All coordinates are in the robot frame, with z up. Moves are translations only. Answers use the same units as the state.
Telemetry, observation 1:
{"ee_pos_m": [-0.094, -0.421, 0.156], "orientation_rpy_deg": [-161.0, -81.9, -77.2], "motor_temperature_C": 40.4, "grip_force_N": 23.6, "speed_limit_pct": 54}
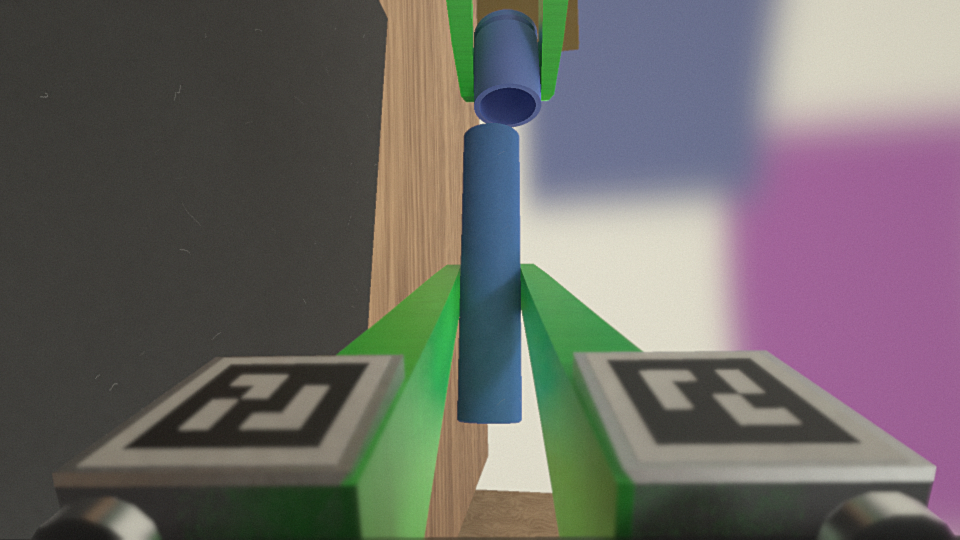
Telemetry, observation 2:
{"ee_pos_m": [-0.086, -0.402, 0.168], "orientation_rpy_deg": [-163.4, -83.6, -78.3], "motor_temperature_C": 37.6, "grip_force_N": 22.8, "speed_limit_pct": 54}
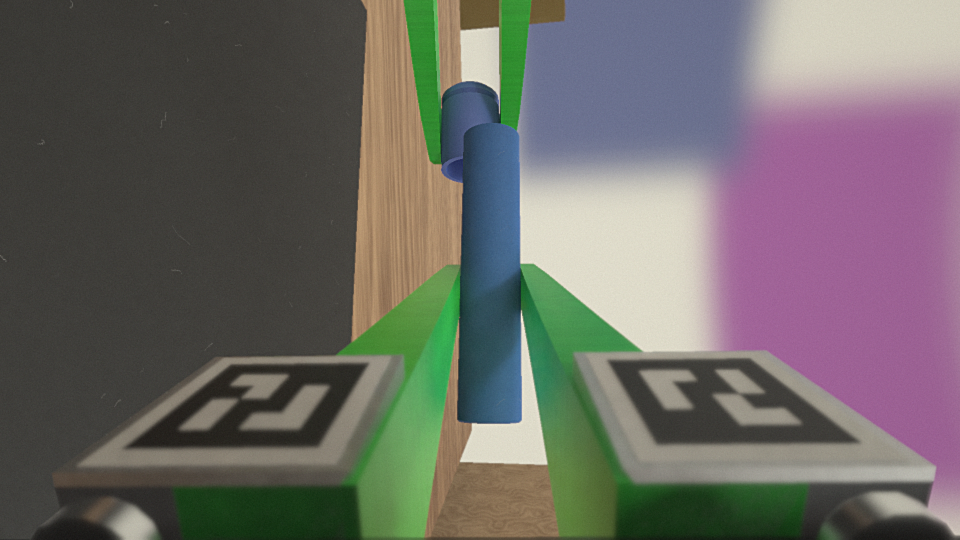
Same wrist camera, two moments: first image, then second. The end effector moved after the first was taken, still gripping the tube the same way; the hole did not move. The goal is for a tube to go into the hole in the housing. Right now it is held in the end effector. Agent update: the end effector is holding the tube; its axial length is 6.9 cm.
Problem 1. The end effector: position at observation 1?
[-0.094, -0.421, 0.156]

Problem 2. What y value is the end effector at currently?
-0.402

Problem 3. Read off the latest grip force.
22.8 N

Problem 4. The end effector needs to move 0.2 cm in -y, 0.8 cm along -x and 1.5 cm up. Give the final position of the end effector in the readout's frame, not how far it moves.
[-0.094, -0.404, 0.183]
